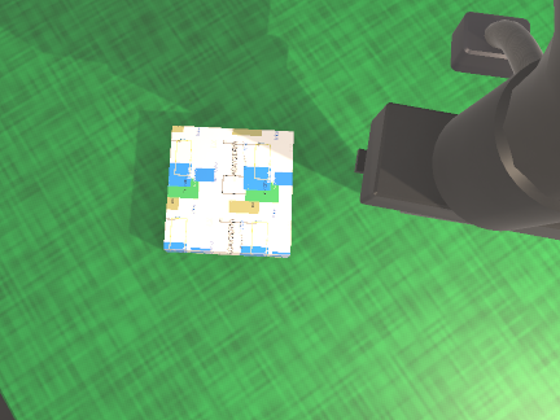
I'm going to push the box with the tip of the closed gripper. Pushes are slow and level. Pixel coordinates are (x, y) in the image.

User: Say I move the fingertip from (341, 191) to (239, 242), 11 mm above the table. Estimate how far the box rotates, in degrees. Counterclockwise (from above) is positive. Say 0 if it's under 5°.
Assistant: -35
